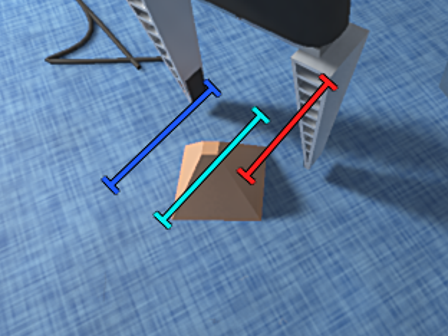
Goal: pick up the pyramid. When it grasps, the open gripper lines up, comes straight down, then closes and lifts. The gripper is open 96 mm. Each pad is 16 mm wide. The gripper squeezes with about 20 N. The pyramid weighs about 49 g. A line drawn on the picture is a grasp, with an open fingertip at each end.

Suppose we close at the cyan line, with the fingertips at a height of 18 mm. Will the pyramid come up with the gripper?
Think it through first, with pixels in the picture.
Open fingertips: (162, 220) and (260, 115)
Way in: clear.
The fingers overlap it by 23 mm from their tips.
They meet a corner or a slope.
That's too steep for friction to hold.
Answer: No
